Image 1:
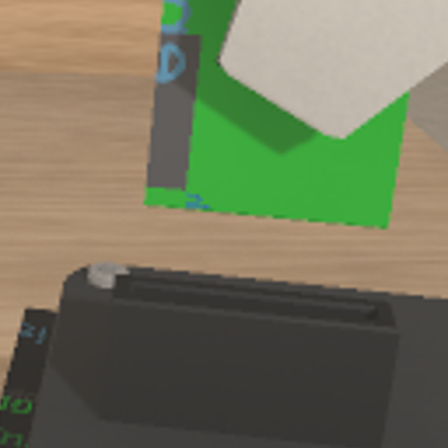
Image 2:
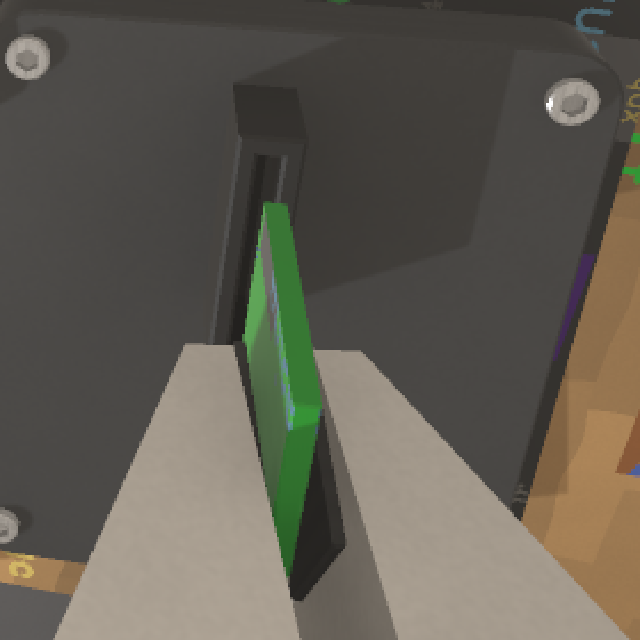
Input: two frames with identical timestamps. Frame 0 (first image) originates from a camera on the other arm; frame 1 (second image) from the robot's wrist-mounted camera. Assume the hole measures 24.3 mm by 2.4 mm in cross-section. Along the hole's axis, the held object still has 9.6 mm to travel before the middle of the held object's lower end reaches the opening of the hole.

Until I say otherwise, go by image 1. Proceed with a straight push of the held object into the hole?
Yes. It's lined up and straight, so slide it straight in.
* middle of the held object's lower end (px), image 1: (264, 214)
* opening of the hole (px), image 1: (253, 300)
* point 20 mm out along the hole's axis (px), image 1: (277, 114)
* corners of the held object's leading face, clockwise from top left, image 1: (144, 198), (385, 221), (388, 229), (143, 206)
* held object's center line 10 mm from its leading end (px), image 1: (276, 119)
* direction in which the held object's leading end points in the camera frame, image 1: [-0.07, 0.94, 0.32]
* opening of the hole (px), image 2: (254, 260)
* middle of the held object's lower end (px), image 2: (258, 309)
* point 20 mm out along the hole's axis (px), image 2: (267, 371)
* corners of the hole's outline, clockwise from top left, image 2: (258, 156), (282, 158), (251, 357), (228, 355)
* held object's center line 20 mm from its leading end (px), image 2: (272, 435)
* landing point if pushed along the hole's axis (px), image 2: (253, 260)
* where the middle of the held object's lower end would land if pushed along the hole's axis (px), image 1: (253, 300)
